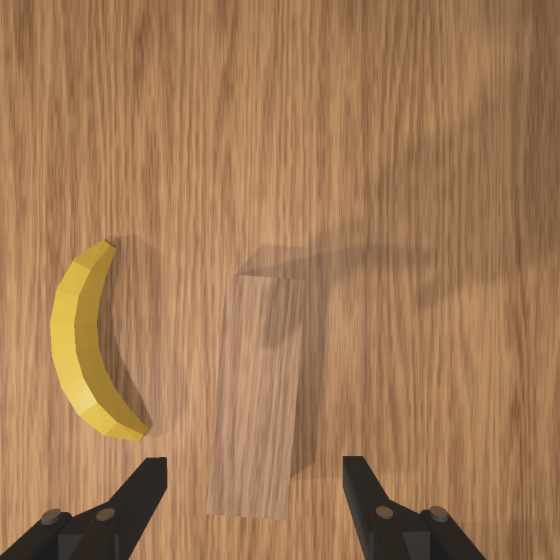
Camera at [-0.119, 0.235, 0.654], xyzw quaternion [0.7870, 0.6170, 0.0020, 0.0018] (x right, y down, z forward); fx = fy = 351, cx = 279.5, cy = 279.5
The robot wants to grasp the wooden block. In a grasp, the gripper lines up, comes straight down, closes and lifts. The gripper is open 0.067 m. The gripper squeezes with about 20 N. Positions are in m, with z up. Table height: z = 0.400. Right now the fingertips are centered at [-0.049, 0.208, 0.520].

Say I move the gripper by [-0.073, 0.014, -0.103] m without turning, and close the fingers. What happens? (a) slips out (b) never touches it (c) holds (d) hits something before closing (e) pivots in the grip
c
